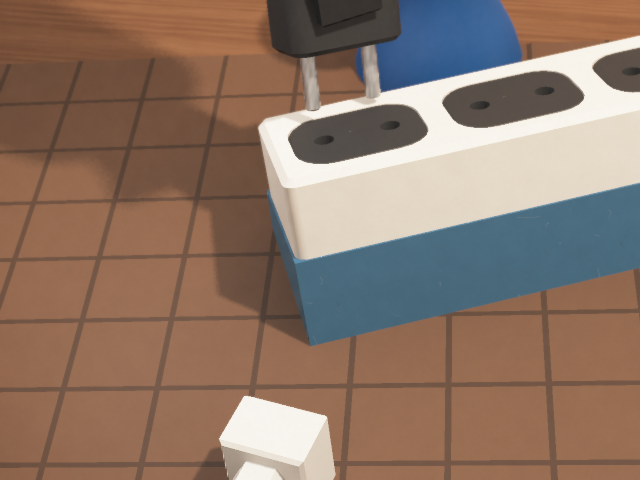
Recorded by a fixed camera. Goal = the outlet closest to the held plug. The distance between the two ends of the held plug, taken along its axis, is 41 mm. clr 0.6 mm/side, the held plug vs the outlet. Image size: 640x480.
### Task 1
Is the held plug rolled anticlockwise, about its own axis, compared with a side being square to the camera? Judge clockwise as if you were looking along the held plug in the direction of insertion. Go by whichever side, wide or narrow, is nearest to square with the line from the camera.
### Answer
Yes

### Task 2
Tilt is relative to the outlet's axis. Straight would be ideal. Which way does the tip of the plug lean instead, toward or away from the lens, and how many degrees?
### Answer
Toward the lens, 11°

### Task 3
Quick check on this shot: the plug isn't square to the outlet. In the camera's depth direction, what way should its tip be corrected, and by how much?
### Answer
Away from the camera, 11°

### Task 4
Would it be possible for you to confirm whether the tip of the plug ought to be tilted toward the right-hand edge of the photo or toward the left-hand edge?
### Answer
It ought to be tilted toward the right-hand edge.

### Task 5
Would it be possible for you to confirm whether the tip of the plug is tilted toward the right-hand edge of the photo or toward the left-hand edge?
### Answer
It is tilted toward the left-hand edge.

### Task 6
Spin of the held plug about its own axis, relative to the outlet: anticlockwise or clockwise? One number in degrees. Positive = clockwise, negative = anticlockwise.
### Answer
-14

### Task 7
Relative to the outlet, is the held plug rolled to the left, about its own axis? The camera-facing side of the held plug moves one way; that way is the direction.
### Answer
No

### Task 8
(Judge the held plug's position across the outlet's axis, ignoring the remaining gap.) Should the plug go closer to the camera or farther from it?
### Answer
Closer

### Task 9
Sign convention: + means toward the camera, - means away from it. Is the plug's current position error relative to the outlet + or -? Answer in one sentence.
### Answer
The error is -.

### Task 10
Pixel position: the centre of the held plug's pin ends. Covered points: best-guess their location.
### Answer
[343, 103]

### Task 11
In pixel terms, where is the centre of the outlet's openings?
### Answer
[357, 132]

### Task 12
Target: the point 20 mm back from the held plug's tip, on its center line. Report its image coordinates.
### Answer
[336, 34]

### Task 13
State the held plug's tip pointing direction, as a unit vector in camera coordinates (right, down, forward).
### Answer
[0.11, 0.94, 0.32]

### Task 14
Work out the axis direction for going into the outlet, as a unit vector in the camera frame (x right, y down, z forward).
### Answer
[0.15, 0.86, 0.49]

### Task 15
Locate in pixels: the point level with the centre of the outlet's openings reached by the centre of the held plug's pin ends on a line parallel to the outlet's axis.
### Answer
[345, 112]
